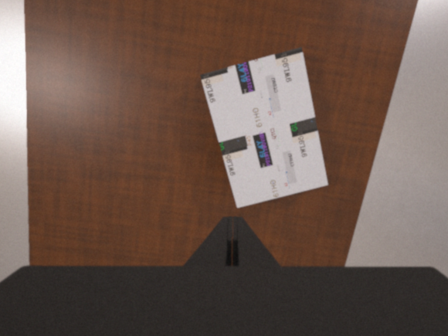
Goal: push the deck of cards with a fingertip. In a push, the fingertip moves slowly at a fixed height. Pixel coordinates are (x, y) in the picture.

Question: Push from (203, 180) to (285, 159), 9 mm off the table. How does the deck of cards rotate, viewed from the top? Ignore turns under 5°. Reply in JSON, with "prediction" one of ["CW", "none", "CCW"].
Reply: {"prediction": "CCW"}
